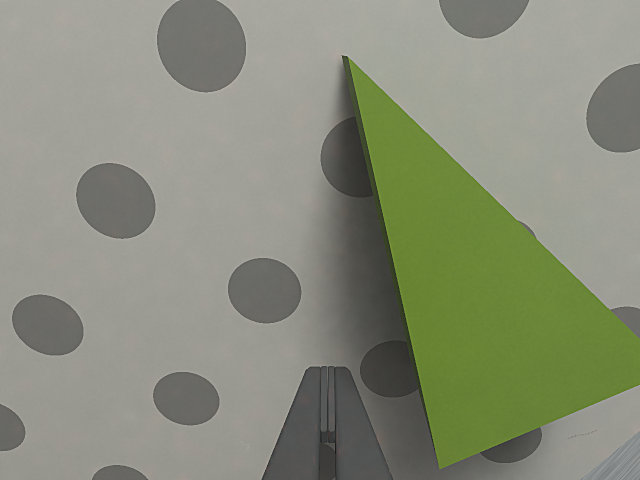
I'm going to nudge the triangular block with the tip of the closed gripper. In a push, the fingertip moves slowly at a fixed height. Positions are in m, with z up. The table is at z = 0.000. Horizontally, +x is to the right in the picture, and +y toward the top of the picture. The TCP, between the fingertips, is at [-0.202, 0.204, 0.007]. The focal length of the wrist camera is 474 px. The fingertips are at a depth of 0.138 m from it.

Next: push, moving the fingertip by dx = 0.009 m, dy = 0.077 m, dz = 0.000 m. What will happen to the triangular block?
It slides, and turns clockwise by about 15° (seen from above).

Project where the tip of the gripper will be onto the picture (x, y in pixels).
[370, 97]

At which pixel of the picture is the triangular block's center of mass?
[468, 279]

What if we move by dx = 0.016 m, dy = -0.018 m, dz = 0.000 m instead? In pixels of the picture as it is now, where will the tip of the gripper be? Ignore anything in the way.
[378, 421]

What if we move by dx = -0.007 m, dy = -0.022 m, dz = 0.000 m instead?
[305, 431]

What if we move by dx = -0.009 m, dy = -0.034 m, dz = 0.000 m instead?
[299, 460]

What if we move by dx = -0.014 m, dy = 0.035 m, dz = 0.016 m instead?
[270, 289]
